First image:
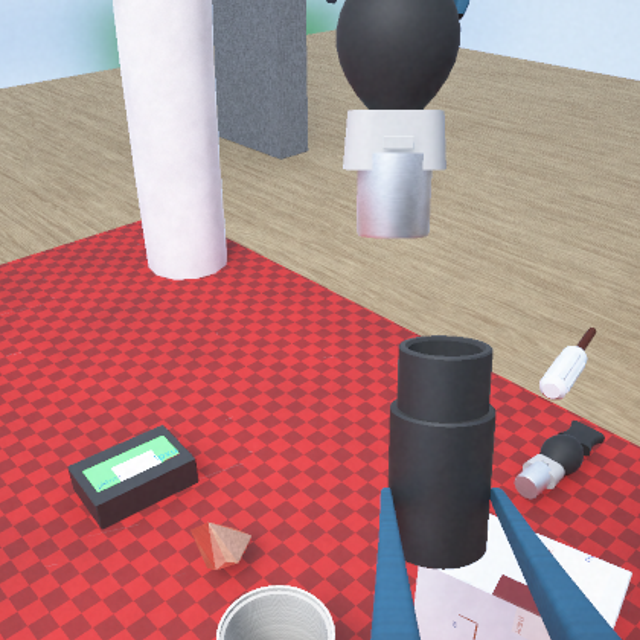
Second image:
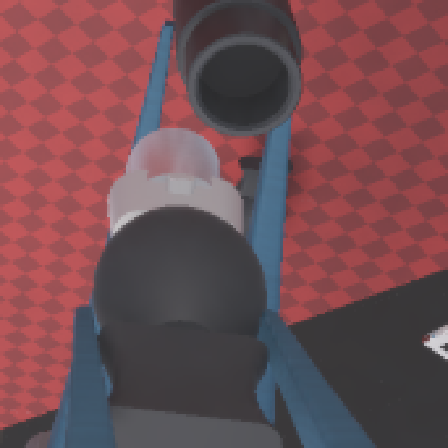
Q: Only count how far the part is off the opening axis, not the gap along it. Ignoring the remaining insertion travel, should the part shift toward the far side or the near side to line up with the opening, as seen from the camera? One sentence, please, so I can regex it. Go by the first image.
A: It should shift toward the far side.
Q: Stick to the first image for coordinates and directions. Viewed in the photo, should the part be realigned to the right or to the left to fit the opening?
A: Right
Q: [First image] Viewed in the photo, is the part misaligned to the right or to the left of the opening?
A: Left
